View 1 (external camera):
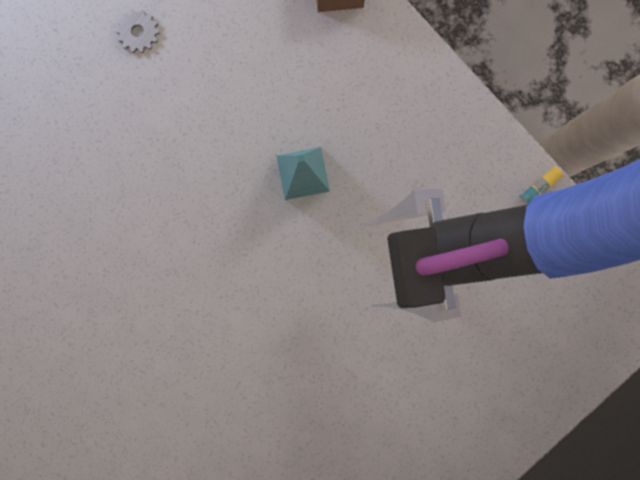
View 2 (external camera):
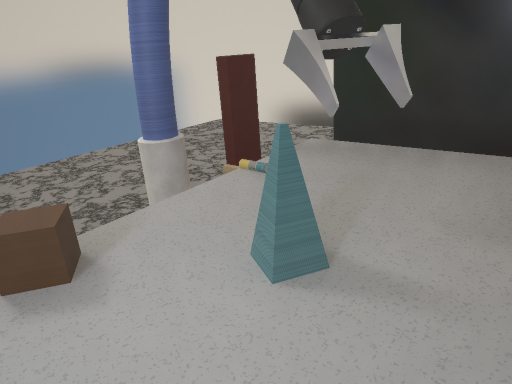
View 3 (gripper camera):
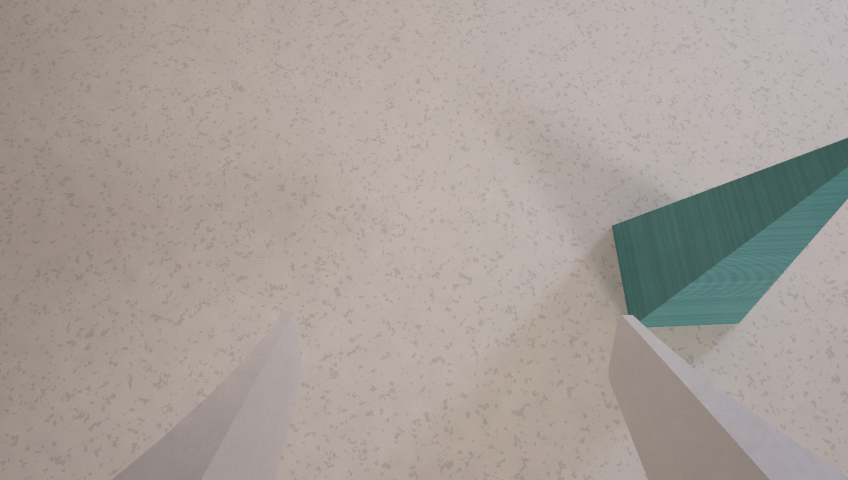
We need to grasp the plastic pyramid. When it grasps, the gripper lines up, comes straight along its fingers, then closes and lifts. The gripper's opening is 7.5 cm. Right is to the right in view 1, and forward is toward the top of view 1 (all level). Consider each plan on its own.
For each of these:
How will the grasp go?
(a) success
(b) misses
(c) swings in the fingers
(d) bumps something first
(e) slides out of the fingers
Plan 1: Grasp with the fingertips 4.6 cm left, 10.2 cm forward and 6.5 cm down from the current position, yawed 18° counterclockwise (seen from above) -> e
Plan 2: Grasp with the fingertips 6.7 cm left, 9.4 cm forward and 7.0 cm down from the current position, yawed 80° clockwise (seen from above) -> a
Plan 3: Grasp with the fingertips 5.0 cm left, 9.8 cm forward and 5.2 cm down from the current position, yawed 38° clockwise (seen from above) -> e
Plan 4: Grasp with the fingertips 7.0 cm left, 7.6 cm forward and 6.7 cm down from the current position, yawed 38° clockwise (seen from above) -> d
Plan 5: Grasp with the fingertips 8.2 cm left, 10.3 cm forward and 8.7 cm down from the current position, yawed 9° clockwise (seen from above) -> a
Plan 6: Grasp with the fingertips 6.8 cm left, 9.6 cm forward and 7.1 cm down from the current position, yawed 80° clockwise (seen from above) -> a
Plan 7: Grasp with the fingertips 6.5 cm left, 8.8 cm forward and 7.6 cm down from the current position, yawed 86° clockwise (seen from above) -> a
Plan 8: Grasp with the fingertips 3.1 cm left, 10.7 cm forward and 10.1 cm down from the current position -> b
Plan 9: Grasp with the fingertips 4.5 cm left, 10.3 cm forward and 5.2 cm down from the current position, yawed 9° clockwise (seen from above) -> b
